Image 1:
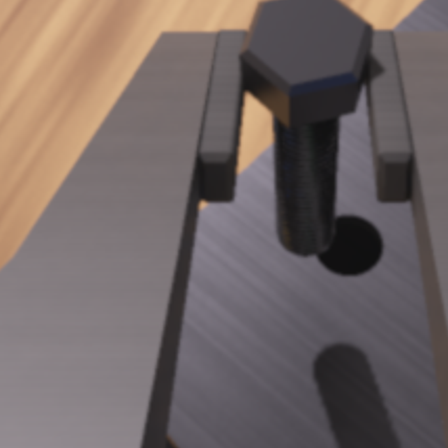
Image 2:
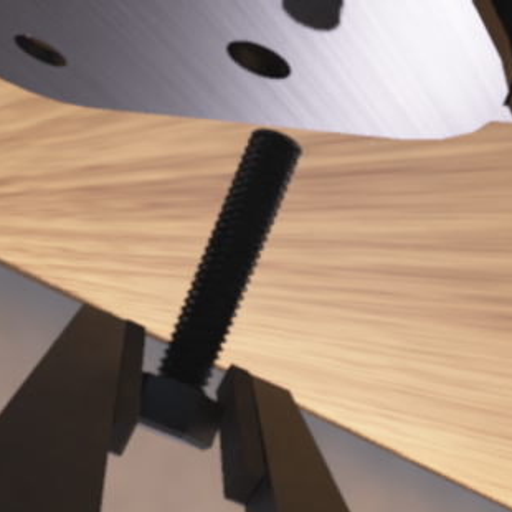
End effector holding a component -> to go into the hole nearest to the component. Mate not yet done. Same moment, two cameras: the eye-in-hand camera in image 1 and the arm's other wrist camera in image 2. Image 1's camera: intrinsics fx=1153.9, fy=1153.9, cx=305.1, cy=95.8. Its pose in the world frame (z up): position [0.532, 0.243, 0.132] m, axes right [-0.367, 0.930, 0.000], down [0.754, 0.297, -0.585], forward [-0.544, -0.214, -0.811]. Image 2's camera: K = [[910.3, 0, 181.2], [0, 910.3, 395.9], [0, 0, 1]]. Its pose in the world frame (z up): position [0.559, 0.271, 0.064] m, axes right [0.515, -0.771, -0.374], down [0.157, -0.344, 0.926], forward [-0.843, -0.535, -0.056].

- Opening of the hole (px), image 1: (348, 245)
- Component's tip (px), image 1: (305, 231)
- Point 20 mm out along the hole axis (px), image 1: (355, 142)
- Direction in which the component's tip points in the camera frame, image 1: [0.00, 0.55, 0.83]
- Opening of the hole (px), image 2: (258, 60)
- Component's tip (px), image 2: (277, 141)
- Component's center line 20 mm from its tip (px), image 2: (207, 315)
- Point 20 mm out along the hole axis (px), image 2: (189, 230)
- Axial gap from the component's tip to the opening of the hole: 8.3 mm
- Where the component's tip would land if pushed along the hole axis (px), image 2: (305, 70)
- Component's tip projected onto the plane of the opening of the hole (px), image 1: (305, 269)

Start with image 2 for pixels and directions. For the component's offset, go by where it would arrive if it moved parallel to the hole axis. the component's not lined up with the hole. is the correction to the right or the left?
to the left

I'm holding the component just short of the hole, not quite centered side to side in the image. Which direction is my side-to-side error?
Rightward.

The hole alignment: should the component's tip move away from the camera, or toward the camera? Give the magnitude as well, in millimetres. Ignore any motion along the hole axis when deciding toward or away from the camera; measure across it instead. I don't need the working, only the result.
2.2 mm away

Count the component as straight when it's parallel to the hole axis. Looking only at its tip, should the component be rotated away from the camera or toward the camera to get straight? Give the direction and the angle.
Toward the camera, 2°

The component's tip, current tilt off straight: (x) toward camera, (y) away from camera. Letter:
y

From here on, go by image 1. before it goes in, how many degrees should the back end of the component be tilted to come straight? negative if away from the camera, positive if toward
-2°

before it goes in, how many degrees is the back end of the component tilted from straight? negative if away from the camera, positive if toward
+2°

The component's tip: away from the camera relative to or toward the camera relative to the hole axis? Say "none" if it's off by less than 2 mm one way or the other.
Toward

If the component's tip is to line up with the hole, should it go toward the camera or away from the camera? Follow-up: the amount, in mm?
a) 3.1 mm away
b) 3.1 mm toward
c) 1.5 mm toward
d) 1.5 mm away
a
